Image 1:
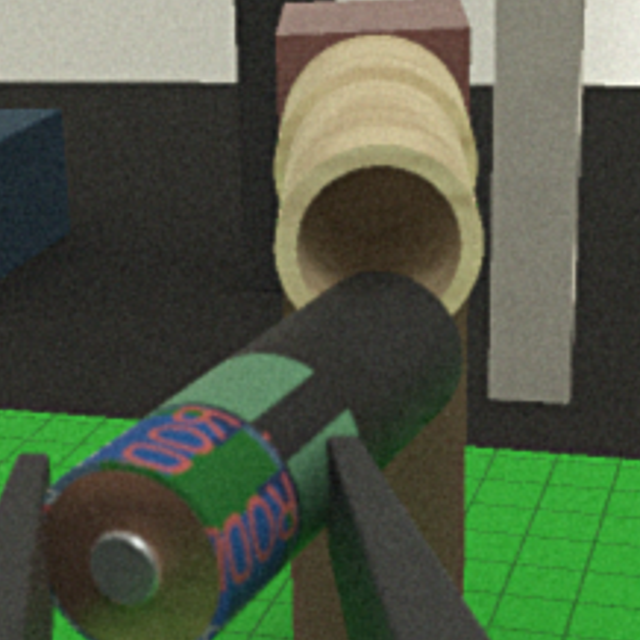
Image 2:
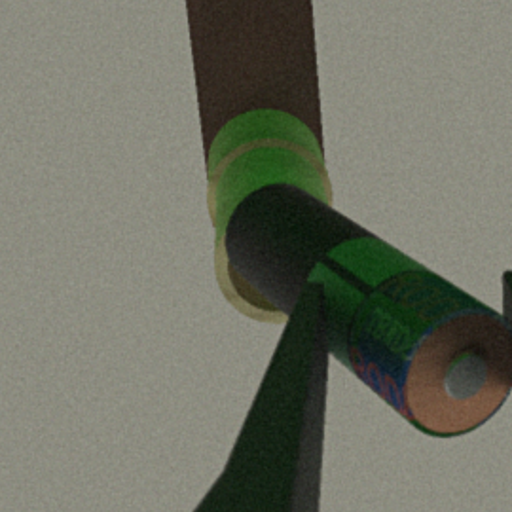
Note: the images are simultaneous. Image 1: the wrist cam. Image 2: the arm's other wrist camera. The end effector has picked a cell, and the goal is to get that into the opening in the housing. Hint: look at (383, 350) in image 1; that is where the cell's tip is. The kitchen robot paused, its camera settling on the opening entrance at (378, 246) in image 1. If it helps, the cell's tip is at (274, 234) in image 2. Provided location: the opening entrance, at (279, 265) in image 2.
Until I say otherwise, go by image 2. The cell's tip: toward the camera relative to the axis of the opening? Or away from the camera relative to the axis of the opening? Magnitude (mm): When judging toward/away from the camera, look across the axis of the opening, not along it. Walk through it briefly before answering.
Image 2: tip at (274, 234), opening at (279, 265)
Image 1: tip at (383, 350), opening at (378, 246)
Let g be the gap along the axis, d the offset away from image 2's camera, and s the offset to the right in image 2
s ≈ -0.2 mm
In image 2 it looks -6.2 mm out along the axis: 0.36 g + 0.93 d = -6.2
In image 1 it looks 13.0 mm out along the axis: 0.26 g - 0.96 d = 13.0
Solving: g = 10.4 mm, d = -10.7 mm
=> Toward, 10.7 mm
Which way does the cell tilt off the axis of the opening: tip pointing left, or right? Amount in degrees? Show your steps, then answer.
Tip at (274, 234)
50 mm back along its center line: (396, 325)
If it were straight, that would be at (288, 340)
The difference has a component of 110.5 px right
At about 6.29 px/mm, that's 110.5 / 6.29 = 17.6 mm
Its rear end leans asin(17.6 / 50) = 21° that way, so its tip points left
=> Left, 21°
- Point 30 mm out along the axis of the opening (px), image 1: (381, 317)
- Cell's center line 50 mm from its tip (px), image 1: (217, 490)
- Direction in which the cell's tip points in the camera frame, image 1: [0.46, -0.34, 0.82]
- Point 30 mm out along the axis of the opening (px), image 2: (287, 323)
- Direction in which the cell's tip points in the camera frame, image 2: [-0.47, -0.33, 0.82]
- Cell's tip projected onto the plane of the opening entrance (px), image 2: (272, 217)
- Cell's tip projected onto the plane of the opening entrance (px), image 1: (382, 325)
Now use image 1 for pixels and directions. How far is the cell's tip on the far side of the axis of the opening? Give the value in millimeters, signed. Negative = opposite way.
10.7
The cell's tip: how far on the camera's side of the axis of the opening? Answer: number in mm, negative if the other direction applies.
-10.7
